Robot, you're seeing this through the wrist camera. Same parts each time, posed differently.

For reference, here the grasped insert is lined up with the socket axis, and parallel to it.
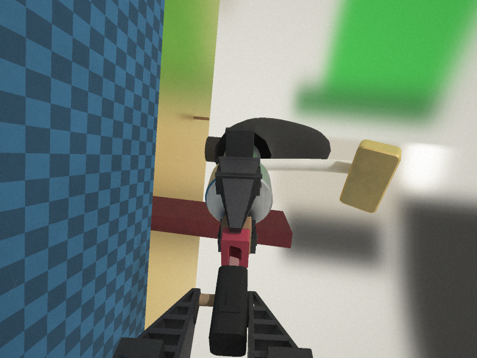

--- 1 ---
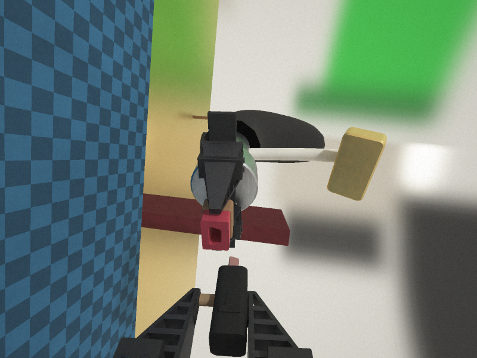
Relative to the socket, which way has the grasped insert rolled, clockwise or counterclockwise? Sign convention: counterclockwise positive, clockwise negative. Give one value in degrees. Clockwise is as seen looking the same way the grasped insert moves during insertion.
0.0

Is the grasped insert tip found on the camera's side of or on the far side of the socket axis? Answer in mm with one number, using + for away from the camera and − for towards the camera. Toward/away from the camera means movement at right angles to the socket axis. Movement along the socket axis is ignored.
8.6

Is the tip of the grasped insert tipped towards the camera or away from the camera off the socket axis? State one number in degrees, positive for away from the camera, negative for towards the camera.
0.0

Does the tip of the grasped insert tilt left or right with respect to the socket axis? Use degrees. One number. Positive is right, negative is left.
0.0
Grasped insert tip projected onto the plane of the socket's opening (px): (235, 248)
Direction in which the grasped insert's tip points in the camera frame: [0.05, -0.50, 0.87]

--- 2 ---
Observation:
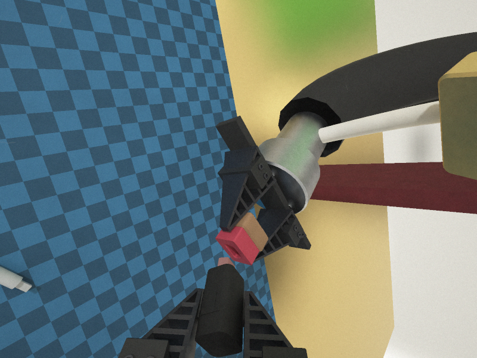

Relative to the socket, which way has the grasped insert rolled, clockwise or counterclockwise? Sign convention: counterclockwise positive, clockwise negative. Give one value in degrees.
-0.8

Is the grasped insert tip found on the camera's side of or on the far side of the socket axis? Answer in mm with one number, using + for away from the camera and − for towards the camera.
-2.8

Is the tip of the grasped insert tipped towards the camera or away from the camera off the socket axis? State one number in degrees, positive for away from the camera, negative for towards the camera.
26.2

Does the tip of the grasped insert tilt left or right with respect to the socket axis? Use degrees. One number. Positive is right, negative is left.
-20.2
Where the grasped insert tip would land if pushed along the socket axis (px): (235, 251)
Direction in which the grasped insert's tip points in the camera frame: [0.05, -0.50, 0.87]

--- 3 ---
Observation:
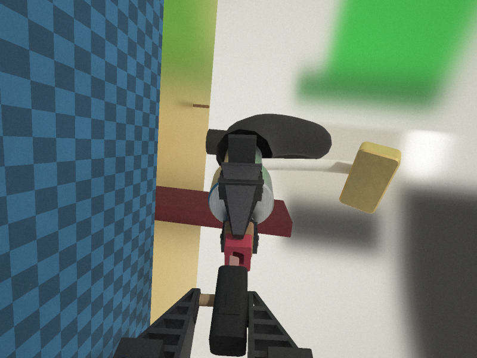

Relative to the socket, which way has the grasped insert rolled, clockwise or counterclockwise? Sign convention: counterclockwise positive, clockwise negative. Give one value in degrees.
0.0

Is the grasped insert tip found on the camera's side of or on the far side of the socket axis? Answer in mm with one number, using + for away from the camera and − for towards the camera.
-9.9

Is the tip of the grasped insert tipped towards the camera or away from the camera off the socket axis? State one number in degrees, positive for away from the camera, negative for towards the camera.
0.0

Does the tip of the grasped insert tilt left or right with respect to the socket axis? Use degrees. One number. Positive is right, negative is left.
0.0
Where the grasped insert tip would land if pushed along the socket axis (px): (235, 249)
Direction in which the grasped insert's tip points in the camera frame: [0.05, -0.54, 0.84]

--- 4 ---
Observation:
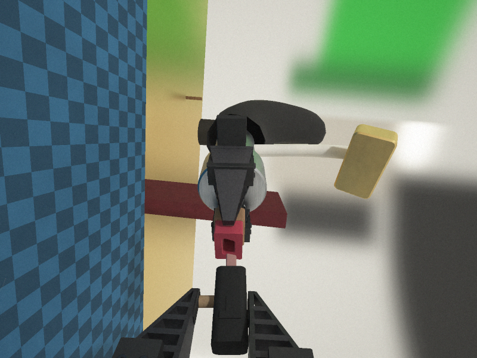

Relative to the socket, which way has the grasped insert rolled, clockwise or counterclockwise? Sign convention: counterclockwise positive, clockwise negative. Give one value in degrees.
0.0

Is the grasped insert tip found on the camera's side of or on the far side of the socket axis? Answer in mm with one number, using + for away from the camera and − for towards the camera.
1.1

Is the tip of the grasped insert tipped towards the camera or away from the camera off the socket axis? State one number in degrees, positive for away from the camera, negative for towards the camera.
-4.7

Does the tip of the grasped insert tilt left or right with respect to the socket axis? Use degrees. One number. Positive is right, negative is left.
-1.9
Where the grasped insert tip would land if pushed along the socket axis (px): (231, 248)
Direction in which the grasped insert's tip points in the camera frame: [-0.01, -0.63, 0.77]

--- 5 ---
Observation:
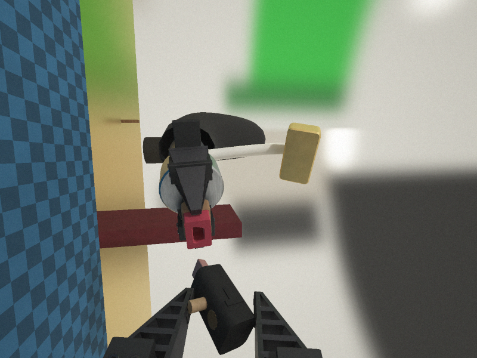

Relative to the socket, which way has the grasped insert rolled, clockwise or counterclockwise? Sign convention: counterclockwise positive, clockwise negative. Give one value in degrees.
-22.7

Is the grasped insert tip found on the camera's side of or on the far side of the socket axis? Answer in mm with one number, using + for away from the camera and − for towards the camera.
0.5

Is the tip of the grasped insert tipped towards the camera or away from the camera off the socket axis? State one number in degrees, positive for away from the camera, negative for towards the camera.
-0.7

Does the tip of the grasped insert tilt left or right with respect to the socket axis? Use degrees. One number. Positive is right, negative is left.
-18.1
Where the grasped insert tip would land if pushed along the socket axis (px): (195, 235)
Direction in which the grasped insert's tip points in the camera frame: [-0.53, -0.44, 0.73]

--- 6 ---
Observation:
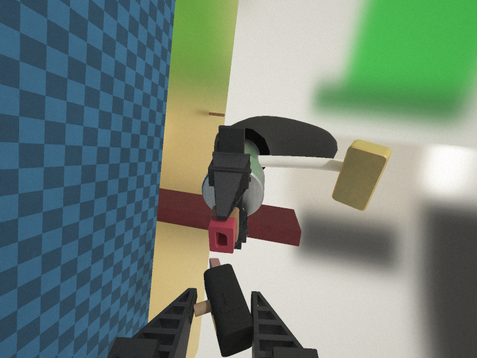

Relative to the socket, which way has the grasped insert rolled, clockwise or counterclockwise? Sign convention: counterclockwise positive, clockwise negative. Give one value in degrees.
0.0

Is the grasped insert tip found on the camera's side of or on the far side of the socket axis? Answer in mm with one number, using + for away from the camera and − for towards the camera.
-5.0

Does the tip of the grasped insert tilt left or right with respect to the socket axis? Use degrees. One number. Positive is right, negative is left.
-25.3
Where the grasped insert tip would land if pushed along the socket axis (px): (221, 235)
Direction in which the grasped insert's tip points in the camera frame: [-0.33, -0.48, 0.81]

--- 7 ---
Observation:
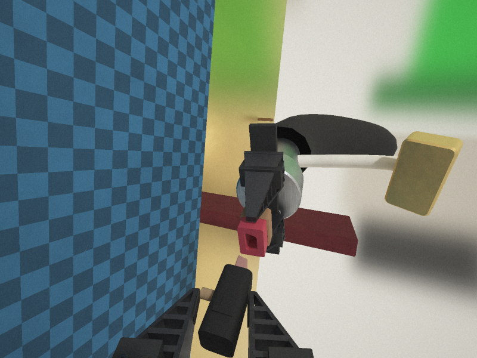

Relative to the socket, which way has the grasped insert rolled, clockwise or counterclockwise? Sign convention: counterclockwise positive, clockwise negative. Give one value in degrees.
-6.9

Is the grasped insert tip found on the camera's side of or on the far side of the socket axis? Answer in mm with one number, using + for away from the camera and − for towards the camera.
-1.6

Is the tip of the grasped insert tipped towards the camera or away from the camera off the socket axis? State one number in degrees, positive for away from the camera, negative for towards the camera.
-2.6

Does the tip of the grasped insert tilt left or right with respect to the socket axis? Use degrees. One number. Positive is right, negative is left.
-0.9
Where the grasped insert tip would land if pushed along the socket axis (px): (250, 240)
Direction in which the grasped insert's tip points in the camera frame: [0.29, -0.53, 0.80]
